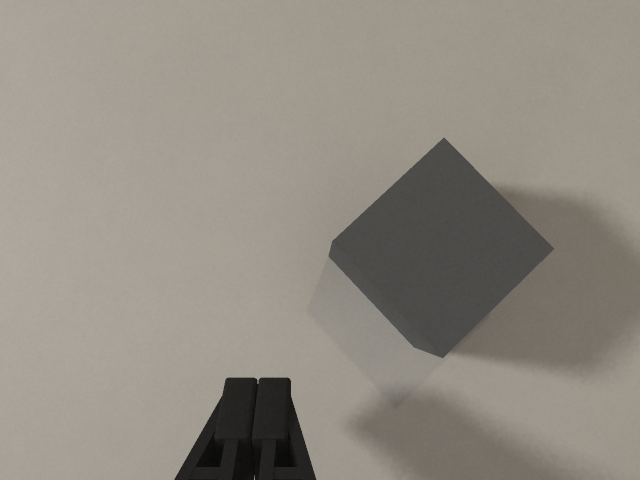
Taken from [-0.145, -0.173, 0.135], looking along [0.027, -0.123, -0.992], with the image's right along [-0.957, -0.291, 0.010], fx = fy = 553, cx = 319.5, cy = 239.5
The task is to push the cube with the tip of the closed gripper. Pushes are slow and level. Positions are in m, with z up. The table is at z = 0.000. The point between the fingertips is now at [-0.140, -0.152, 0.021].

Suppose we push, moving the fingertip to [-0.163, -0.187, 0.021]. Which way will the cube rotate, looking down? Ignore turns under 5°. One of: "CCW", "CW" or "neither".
neither

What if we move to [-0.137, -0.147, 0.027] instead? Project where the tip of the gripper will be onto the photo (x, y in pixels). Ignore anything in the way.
[233, 431]

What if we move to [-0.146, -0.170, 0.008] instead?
[311, 322]

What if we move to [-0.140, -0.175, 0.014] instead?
[294, 292]

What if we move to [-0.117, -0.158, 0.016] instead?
[163, 335]
